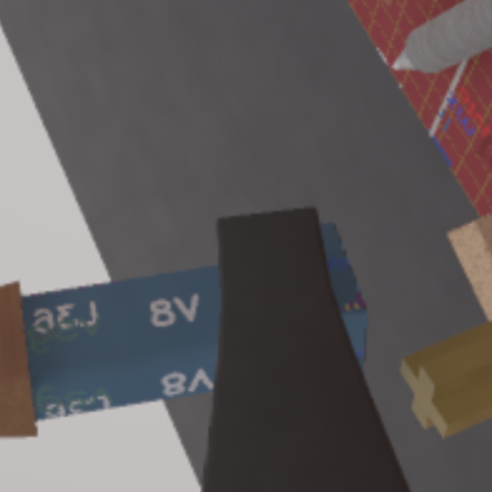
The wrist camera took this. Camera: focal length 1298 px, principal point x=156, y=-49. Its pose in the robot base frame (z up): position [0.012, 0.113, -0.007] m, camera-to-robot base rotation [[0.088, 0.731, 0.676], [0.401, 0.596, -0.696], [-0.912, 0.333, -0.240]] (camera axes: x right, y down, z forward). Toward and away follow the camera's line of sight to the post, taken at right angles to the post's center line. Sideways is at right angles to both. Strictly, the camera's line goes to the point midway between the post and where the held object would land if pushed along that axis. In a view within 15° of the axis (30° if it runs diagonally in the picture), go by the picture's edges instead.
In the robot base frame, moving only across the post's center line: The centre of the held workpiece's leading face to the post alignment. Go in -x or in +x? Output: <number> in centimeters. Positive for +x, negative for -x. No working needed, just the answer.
0.6
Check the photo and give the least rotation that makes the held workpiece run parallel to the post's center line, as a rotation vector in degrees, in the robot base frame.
[-14, 0, -1]
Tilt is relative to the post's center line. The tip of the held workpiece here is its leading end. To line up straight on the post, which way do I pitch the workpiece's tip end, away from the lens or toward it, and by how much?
Away from the lens, 7°
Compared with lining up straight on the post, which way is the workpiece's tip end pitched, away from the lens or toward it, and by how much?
Toward the lens, 7°
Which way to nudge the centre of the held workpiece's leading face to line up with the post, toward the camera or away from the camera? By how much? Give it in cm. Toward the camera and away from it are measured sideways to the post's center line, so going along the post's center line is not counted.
0.0 cm
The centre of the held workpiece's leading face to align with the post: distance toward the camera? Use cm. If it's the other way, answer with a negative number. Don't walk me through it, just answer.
0.0
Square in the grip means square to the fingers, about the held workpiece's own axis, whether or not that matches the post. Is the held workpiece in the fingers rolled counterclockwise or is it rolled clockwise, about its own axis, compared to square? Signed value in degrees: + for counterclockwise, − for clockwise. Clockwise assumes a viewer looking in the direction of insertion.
-12
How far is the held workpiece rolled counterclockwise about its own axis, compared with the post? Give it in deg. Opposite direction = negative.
6
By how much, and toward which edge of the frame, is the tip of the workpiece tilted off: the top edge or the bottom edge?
12° toward the bottom edge
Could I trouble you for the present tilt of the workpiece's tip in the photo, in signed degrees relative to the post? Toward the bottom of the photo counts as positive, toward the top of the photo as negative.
+12°
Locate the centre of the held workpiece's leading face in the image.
x=347, y=304
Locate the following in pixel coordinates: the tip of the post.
x=422, y=397
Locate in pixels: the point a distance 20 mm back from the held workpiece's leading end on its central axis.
x=208, y=327
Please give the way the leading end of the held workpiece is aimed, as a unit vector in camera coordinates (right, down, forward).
[0.99, -0.13, 0.11]
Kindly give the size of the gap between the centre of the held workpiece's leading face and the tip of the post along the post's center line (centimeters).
0.5
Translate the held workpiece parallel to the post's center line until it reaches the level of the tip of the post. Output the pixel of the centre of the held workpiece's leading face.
x=376, y=293
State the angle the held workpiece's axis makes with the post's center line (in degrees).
14
